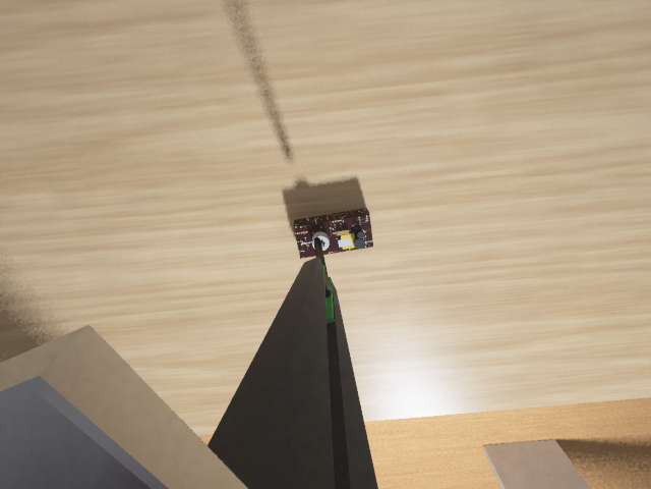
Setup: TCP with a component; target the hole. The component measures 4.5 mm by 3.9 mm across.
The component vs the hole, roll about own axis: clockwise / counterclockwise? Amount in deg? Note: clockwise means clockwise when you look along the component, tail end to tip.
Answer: Unclear from this view: probably between 5.0° counterclockwise and 42.0° counterclockwise. A closer look or another angle would help.

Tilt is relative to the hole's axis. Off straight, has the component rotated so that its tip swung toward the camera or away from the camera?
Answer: Away from the camera

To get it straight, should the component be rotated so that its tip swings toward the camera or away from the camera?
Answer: Toward the camera

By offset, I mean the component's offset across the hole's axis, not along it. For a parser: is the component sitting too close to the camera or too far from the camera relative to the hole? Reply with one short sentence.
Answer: It is too close to the camera.

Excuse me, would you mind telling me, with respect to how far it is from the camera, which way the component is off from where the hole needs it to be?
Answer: Too near the camera

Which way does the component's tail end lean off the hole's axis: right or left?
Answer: Right

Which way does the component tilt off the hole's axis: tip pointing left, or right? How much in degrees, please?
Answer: Left, 2.5°
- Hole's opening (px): [320, 243]
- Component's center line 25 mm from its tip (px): [319, 254]
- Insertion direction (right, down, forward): [-0.02, -0.37, 0.93]
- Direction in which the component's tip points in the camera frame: [-0.06, -0.28, 0.96]
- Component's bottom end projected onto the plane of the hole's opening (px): [316, 235]
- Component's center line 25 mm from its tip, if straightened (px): [317, 258]
